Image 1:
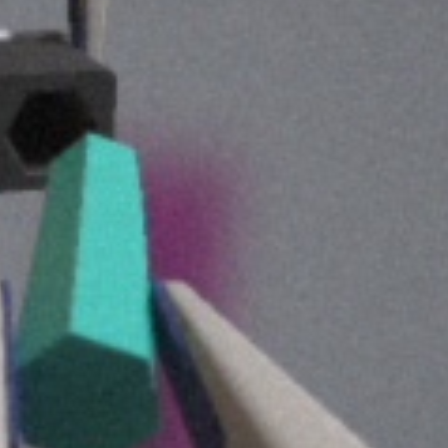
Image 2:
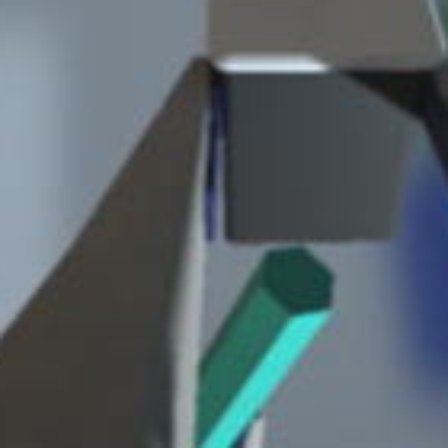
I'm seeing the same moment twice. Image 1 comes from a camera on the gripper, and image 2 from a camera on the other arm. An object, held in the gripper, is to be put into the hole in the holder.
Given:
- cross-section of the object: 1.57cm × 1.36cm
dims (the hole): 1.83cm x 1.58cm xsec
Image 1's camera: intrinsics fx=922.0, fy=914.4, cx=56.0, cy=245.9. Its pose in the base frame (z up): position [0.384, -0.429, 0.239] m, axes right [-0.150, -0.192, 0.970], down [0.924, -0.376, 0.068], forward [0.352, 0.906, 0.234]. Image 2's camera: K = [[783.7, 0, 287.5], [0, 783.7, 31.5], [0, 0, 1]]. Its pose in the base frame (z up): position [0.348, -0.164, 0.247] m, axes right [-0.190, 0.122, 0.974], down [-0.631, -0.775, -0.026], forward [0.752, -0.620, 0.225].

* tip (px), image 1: (96, 177)
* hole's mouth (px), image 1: (51, 132)
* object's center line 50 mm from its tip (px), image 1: (89, 310)
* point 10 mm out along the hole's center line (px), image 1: (66, 147)
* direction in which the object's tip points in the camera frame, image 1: [0.06, -0.38, 0.92]
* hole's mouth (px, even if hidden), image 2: (306, 181)
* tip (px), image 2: (298, 279)
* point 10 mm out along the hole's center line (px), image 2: (303, 220)
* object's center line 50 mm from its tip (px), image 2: (213, 406)
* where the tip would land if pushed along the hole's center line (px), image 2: (306, 180)
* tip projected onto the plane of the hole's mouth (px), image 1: (51, 132)
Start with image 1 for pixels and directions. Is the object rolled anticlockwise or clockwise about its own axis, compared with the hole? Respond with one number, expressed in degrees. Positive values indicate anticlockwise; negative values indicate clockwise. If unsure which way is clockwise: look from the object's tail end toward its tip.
-19
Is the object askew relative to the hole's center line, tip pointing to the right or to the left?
right
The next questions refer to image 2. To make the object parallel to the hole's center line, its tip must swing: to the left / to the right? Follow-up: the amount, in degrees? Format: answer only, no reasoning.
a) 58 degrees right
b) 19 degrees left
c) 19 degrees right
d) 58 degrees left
b
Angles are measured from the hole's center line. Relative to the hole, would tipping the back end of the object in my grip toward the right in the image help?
Yes
